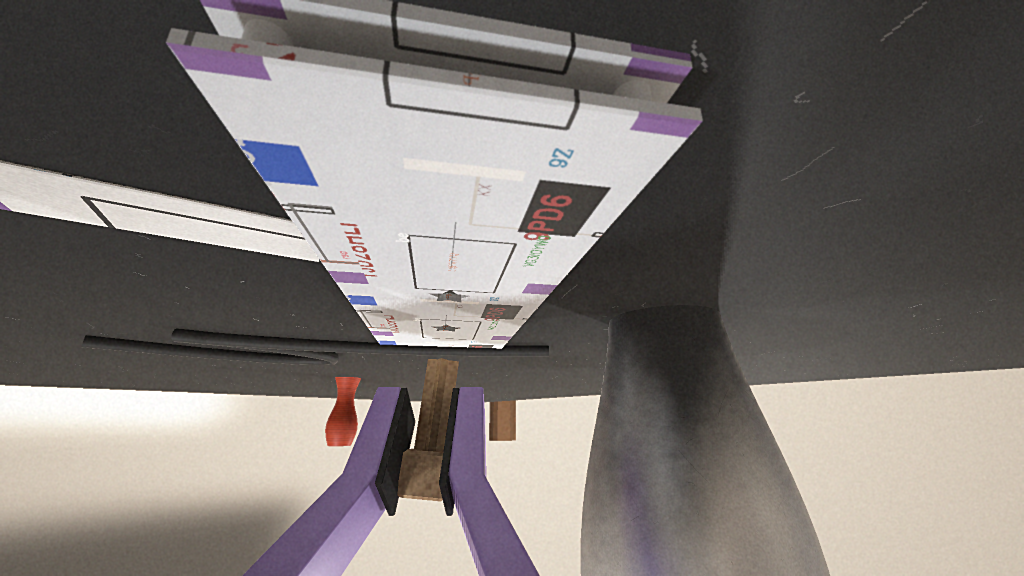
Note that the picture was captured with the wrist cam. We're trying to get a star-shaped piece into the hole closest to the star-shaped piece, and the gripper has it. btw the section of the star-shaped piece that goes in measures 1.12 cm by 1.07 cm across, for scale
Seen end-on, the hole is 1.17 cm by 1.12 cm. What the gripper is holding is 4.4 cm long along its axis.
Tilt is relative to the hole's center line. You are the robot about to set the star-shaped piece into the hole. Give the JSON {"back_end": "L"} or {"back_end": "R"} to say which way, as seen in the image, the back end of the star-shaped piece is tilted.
{"back_end": "L"}
